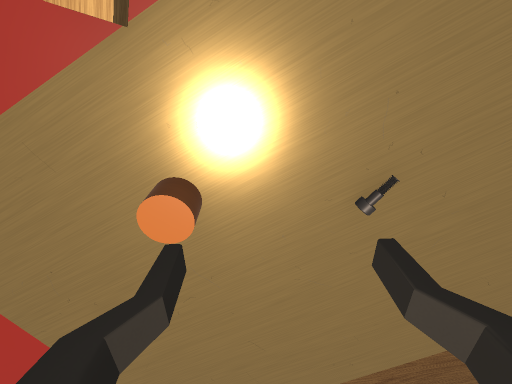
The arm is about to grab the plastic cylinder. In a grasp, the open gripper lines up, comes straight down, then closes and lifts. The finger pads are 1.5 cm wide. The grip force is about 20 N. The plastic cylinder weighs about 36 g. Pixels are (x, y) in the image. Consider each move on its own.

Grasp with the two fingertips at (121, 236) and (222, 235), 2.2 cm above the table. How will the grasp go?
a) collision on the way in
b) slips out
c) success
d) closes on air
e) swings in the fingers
b

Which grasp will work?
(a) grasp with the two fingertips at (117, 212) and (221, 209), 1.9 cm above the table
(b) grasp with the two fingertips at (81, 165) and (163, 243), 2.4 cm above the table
(a)

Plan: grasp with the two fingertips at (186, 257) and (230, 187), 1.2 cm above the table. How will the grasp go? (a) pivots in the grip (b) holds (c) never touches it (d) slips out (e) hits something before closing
c
